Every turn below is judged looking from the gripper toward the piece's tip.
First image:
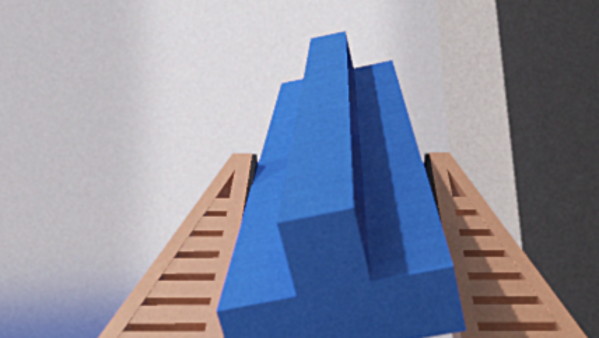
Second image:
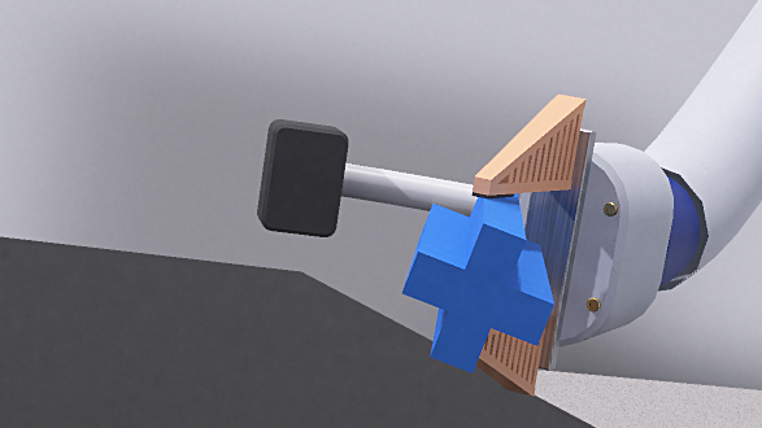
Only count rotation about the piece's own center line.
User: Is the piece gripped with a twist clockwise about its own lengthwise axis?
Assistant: no

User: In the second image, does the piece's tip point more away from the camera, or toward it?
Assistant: toward
